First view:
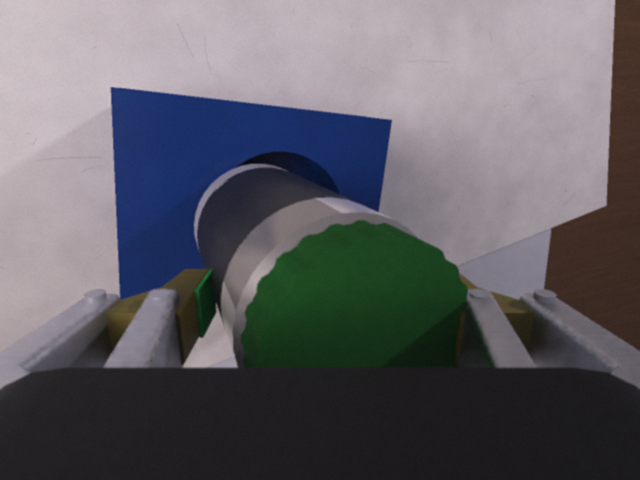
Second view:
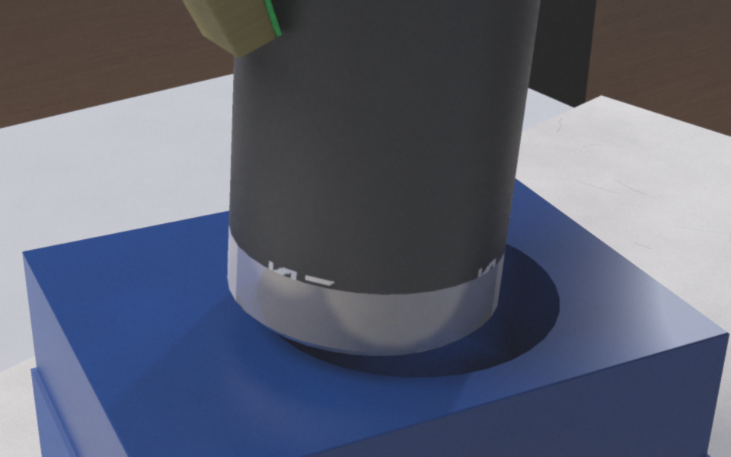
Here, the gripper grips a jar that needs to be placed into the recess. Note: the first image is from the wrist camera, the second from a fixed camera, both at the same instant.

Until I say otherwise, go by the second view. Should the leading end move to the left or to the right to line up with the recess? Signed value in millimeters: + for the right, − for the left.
9.2

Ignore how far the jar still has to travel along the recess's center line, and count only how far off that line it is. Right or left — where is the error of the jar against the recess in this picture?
Left

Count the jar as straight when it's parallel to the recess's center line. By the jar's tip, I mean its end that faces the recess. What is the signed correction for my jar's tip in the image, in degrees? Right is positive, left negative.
3.1°

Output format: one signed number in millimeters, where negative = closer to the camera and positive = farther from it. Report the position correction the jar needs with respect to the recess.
6.4

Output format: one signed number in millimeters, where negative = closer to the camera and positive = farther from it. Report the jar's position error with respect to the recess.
-6.4

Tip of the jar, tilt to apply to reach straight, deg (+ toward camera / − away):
-2.0°

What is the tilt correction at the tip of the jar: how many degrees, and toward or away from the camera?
2.0° away from the camera
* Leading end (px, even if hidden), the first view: [257, 224]
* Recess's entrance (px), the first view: [280, 220]
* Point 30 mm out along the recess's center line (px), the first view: [296, 239]
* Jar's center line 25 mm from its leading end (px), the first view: [272, 241]
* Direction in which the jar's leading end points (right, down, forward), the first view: [-0.37, -0.29, 0.88]
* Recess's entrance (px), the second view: [408, 291]
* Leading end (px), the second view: [362, 289]
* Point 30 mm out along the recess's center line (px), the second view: [413, 159]
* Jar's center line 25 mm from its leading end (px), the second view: [372, 175]
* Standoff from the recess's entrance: 3.9 mm
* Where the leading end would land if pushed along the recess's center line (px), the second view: [362, 305]
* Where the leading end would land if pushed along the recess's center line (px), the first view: [255, 222]
